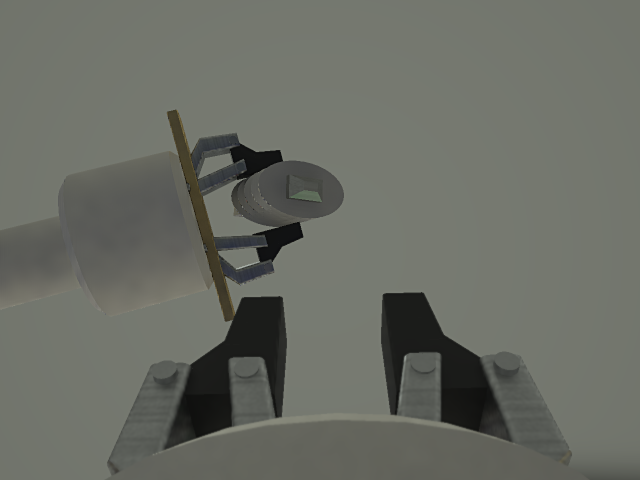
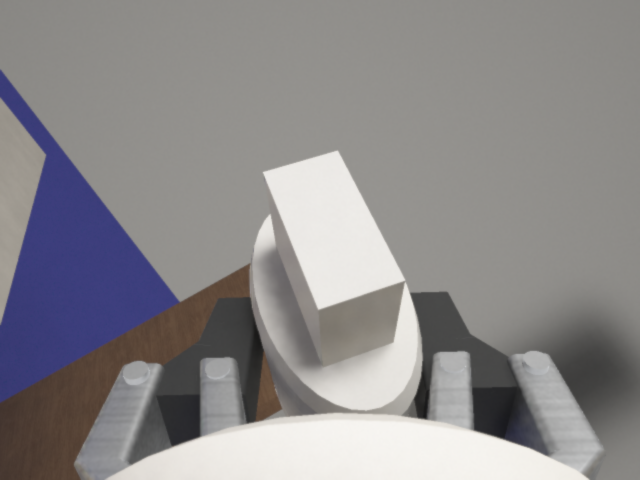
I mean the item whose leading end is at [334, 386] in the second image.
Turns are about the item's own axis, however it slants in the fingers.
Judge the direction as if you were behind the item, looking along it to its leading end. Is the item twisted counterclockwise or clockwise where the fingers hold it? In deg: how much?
Counterclockwise, 19 deg
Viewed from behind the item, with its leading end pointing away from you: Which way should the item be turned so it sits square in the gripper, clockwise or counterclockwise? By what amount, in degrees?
Clockwise, 19 deg
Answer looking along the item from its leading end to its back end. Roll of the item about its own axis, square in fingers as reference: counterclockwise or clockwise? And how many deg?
Clockwise, 19 deg
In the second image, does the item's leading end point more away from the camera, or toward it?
Away
